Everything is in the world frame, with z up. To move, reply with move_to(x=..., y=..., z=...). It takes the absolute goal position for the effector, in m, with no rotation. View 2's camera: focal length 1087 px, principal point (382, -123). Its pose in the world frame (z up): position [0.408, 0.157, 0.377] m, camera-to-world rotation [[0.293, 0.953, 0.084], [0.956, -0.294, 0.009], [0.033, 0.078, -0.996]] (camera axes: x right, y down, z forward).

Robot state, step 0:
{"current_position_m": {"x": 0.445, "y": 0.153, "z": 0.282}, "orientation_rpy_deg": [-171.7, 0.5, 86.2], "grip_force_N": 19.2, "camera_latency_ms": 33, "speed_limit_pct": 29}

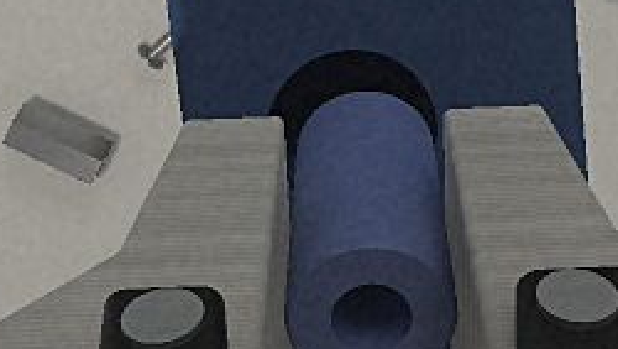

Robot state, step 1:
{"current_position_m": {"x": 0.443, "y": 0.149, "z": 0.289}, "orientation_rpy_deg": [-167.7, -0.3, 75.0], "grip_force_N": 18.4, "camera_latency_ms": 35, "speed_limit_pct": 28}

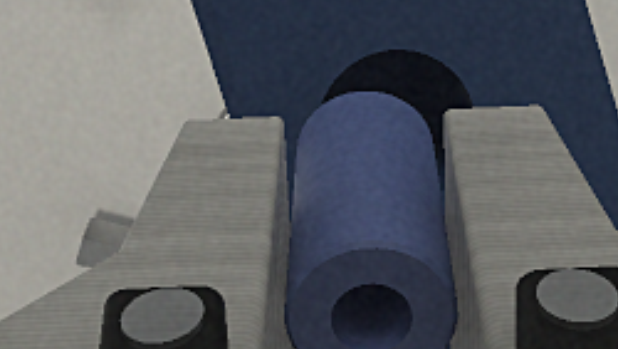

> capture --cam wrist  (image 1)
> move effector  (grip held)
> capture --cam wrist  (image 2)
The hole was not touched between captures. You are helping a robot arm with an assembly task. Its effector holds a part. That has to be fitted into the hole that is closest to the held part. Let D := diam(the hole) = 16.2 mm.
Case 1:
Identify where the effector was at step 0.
{"x": 0.445, "y": 0.153, "z": 0.282}
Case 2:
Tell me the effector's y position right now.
0.149 m
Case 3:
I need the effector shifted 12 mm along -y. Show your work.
Now at {"x": 0.443, "y": 0.149, "z": 0.289}
Move by {"x": 0.000, "y": -0.012, "z": 0.000}
x: 0.443 + 0.000 = 0.443
y: 0.149 - 0.012 = 0.137
z: 0.289 + 0.000 = 0.289
=> move_to(x=0.443, y=0.137, z=0.289)
